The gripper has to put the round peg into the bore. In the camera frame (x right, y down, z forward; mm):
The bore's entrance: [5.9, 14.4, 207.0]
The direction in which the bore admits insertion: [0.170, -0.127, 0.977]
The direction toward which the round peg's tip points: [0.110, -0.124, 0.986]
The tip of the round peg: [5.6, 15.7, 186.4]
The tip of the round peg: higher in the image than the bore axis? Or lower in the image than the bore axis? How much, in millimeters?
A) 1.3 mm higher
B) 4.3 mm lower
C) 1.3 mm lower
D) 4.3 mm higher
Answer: A
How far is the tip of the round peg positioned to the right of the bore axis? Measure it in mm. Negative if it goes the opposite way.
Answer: 3.1
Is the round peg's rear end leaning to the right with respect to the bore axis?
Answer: yes
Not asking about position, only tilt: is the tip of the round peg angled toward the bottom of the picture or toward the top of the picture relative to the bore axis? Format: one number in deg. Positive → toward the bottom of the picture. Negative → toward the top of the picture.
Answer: 0
